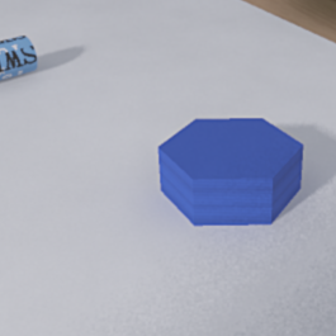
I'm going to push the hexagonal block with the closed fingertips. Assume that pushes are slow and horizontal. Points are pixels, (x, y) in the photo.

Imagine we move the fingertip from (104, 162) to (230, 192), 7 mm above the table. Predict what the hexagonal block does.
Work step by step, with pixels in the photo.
In the photo, it goes mostly right.
The center of mass is at (230, 168).
The push's line passes below the center of mass.
Pushing right, below the center of mass, turns it counterclockwise.
Answer: It slides, and turns counterclockwise by about 40° (seen from above).
